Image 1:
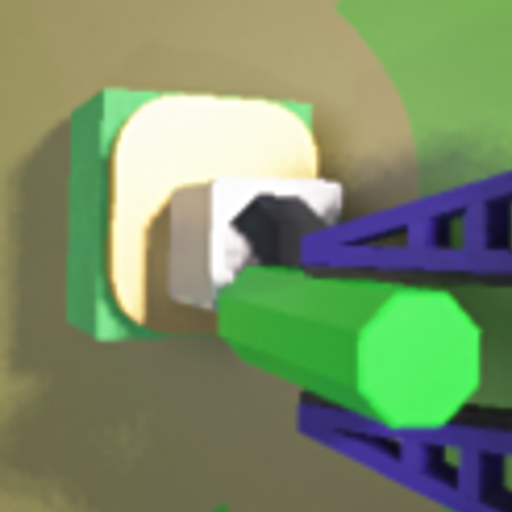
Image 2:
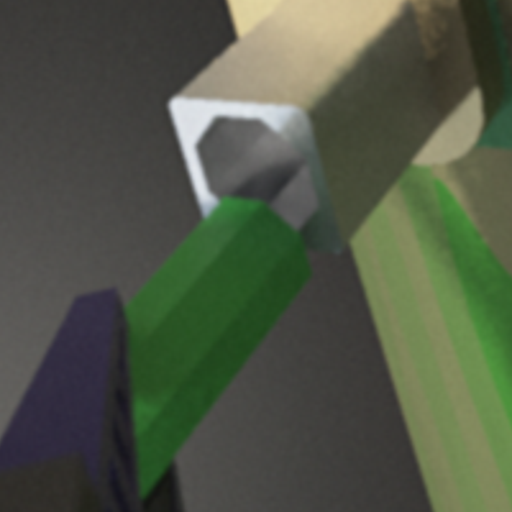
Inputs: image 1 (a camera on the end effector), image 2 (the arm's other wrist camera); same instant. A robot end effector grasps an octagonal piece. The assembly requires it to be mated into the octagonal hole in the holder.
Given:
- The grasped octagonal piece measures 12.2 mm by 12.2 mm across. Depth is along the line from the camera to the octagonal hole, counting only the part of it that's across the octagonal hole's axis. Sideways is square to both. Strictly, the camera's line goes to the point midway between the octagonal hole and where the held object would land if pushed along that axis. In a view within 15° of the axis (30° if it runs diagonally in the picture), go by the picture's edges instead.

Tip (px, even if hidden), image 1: [263, 313]
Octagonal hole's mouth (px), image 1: [277, 246]
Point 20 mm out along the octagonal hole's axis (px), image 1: [332, 249]
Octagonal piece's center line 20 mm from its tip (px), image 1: [318, 329]
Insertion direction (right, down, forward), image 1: [-0.38, 0.00, 0.92]
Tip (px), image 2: [260, 244]
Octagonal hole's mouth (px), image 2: [254, 174]
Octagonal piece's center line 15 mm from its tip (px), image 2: [185, 335]
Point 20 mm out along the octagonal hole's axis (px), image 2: [146, 290]
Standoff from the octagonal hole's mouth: 0.03 cm
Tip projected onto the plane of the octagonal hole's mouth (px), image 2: [261, 243]
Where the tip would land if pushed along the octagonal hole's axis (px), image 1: [262, 313]
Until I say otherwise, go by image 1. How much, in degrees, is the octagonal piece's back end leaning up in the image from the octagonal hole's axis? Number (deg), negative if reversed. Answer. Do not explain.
-1
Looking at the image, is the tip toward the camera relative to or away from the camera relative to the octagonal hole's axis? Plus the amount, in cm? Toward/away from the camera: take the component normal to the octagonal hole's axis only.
Toward, 0.06 cm
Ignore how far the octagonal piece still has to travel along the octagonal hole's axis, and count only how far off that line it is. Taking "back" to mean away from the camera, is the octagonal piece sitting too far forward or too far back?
too far forward
